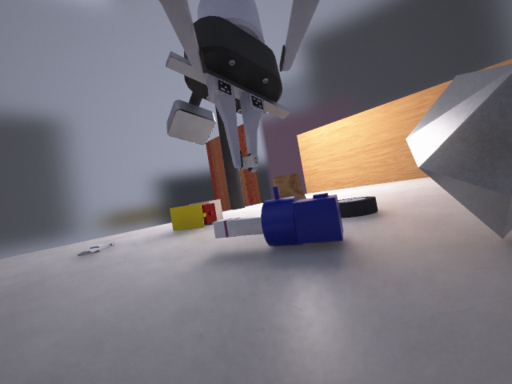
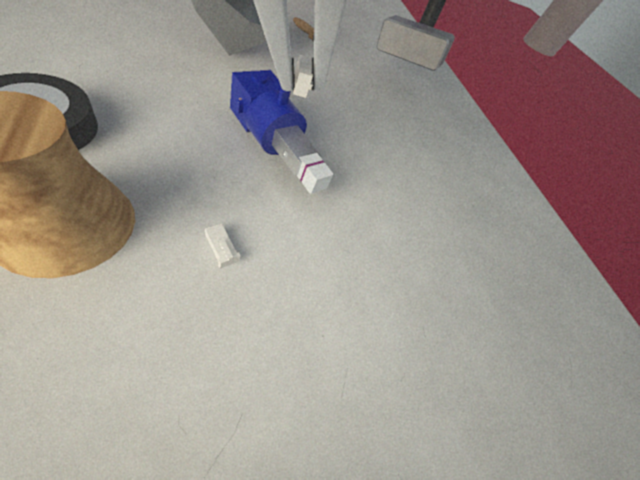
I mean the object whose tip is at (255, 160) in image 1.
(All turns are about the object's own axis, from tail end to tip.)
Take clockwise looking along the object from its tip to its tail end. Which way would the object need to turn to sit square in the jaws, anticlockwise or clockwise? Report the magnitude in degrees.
Clockwise, 18°
